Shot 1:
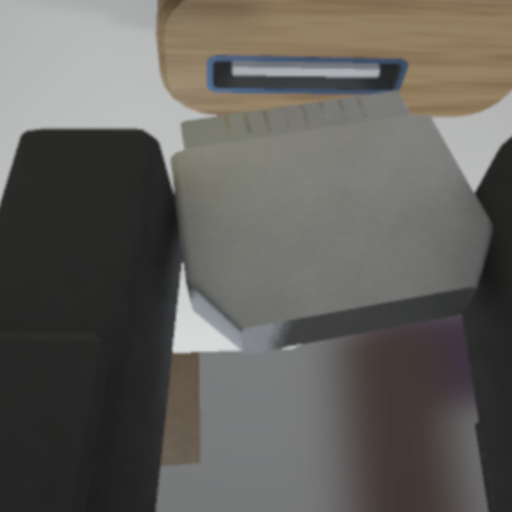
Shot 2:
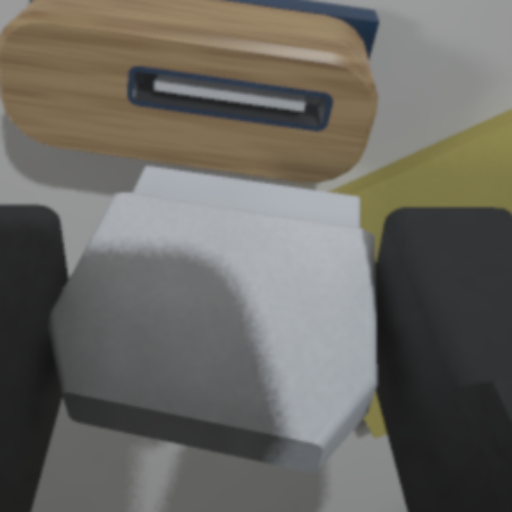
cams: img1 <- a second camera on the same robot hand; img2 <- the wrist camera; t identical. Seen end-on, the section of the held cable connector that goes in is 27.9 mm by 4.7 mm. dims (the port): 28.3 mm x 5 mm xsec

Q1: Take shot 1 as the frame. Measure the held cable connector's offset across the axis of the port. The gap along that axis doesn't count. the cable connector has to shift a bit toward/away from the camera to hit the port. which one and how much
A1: away, 6 mm
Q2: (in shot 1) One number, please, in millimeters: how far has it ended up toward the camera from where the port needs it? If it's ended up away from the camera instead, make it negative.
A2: +6 mm
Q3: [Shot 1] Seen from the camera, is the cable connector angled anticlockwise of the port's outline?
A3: Yes
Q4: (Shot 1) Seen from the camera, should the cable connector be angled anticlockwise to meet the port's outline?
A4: No
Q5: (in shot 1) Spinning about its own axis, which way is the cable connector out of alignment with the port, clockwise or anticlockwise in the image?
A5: It's out anticlockwise.
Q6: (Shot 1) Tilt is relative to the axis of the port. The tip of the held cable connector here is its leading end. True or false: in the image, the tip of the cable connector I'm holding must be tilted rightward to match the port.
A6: True
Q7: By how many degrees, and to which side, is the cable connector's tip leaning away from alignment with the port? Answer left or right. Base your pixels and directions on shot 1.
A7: 7 degrees, left
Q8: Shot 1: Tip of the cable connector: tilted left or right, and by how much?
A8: Left by 7°
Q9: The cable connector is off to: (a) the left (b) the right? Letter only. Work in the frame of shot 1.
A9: a
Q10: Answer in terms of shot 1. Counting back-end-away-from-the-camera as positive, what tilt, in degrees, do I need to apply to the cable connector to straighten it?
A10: 3 degrees
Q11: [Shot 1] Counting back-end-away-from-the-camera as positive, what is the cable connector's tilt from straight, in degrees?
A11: -3 degrees
